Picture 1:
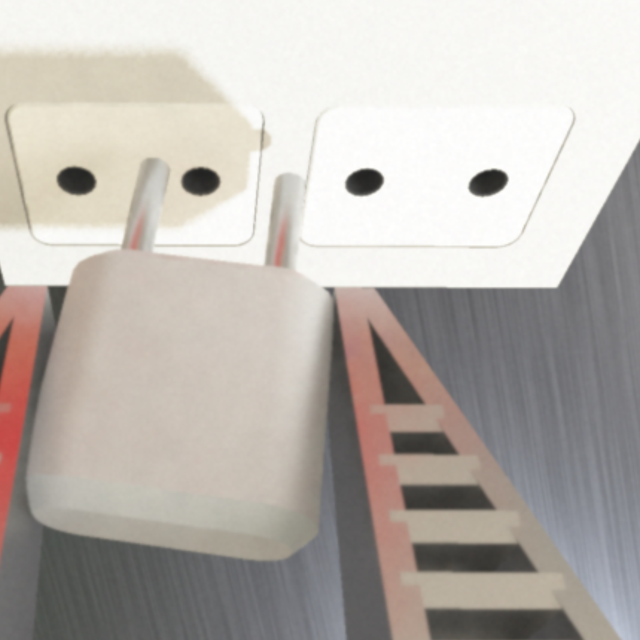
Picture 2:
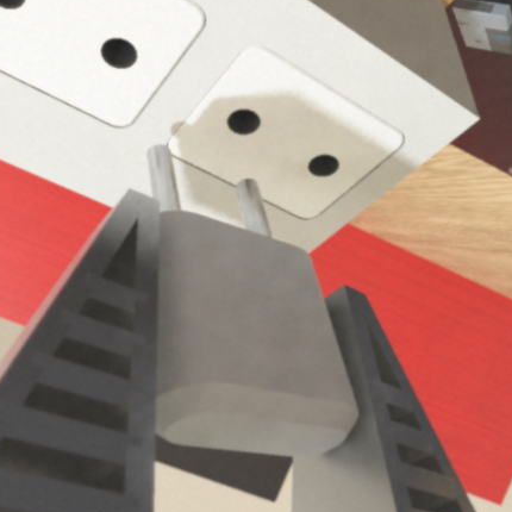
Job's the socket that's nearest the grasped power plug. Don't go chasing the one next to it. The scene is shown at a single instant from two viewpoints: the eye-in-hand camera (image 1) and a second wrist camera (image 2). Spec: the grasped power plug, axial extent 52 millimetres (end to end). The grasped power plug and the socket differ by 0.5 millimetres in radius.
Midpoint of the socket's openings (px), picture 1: x=138, y=181
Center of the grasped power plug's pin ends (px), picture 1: x=222, y=172
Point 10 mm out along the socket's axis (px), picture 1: x=135, y=229
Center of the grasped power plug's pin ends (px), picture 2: x=204, y=169
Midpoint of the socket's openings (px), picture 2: x=285, y=144
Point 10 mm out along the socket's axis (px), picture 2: x=287, y=183
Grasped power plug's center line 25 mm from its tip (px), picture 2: x=227, y=278
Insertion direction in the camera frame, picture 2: [0.00, -0.80, 0.60]
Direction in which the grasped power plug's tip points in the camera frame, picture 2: [-0.18, -0.79, 0.59]
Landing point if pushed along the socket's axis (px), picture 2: x=205, y=143
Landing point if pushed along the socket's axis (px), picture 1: x=221, y=140

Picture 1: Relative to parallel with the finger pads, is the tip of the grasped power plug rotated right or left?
Right

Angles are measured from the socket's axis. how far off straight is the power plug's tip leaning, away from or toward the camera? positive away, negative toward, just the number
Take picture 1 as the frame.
-6°

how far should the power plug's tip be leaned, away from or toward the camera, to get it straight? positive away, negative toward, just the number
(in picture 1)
+6°

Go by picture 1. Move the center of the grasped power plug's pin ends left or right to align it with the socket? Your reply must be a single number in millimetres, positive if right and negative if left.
-12

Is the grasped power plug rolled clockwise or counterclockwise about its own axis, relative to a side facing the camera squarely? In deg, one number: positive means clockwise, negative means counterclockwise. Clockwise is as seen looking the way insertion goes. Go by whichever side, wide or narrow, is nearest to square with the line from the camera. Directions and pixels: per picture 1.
-5

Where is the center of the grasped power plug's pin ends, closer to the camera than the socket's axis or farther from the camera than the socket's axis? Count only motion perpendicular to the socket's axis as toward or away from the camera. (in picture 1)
Closer

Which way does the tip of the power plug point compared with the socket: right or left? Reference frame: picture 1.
Right

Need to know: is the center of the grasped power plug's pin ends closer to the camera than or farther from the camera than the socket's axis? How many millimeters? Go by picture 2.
1 mm closer
